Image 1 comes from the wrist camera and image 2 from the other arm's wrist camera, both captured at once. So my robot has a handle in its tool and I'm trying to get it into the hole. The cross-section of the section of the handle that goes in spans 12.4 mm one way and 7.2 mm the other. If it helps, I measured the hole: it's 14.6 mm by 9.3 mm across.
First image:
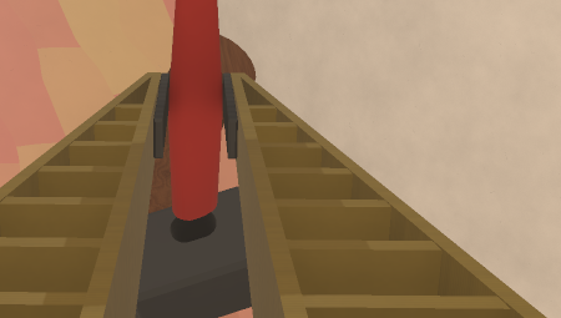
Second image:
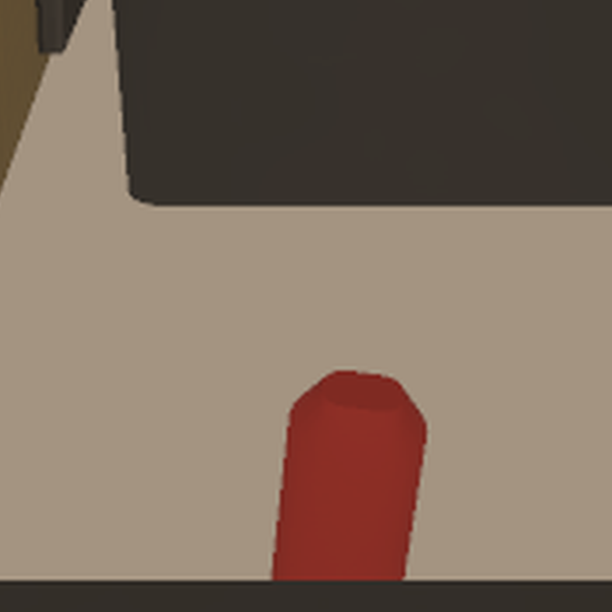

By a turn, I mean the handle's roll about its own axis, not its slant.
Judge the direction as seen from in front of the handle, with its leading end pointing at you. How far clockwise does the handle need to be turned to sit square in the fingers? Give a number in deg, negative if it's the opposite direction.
-21.0
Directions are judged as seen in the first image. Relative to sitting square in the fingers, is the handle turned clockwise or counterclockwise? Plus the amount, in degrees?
counterclockwise, 21.0°
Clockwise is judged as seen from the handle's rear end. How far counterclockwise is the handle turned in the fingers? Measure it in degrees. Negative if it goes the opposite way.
21.0
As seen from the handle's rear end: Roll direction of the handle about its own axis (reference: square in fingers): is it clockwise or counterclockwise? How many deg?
counterclockwise, 21.0°
